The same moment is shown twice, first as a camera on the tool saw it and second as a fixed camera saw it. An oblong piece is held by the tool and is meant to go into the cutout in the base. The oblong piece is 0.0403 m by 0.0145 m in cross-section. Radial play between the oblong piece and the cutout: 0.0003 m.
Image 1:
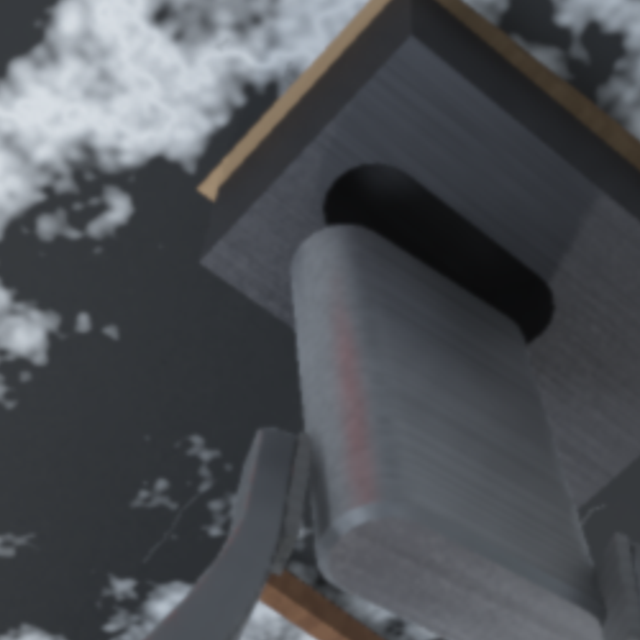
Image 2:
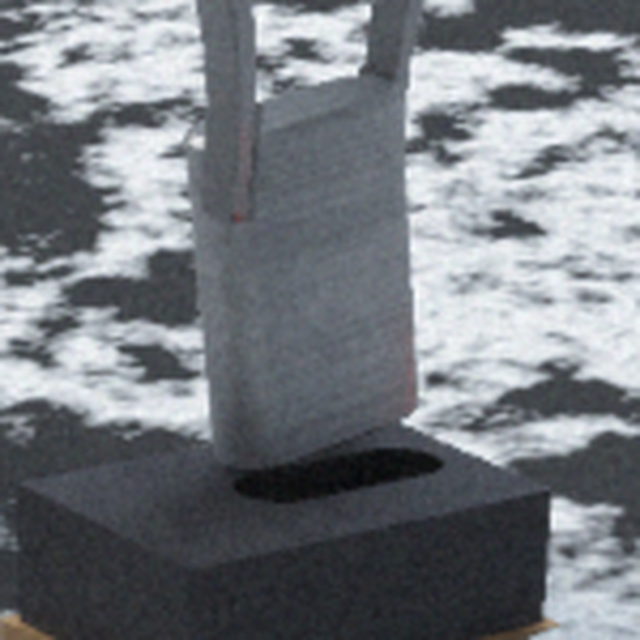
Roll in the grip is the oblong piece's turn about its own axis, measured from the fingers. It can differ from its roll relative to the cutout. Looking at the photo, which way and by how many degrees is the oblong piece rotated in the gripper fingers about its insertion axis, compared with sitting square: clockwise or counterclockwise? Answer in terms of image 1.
clockwise, 20°

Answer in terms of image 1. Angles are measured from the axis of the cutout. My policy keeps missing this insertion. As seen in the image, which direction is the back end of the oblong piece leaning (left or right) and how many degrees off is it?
Right, 6 degrees

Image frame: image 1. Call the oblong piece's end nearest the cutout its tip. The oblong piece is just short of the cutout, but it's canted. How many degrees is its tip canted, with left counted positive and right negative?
+6°

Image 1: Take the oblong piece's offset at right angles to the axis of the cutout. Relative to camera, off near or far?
Far

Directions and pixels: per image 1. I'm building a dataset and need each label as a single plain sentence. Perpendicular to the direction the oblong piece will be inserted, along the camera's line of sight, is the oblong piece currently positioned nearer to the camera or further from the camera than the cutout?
It is positioned further from the camera.

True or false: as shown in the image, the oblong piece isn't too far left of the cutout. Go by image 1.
False

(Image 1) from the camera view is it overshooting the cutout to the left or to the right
to the left

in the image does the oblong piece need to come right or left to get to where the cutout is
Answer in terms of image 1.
right

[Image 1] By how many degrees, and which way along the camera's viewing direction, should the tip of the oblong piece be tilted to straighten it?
5° away from the camera

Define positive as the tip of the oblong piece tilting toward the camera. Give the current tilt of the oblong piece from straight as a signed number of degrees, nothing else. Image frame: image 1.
5
